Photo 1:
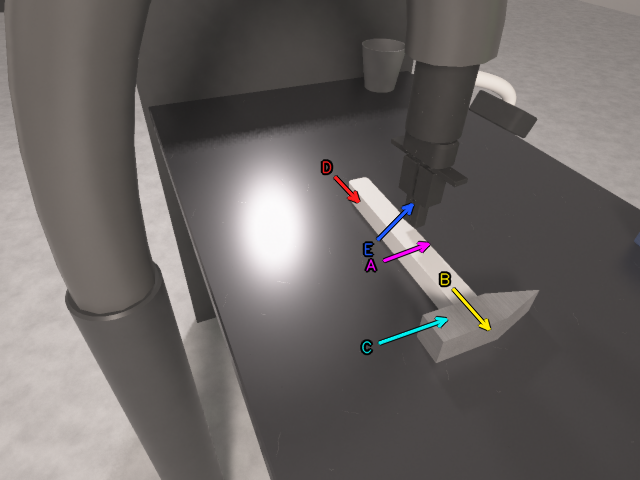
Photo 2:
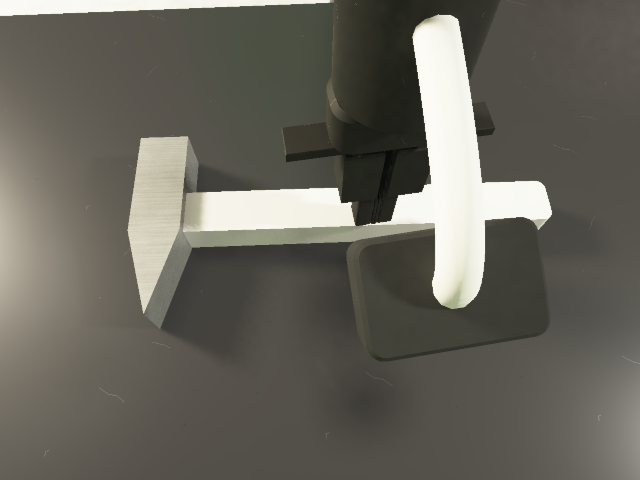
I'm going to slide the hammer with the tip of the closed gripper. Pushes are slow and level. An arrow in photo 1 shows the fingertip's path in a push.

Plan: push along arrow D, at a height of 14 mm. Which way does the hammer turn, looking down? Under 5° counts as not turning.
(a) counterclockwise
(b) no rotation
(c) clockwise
b

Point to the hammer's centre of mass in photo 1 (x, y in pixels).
[464, 311]
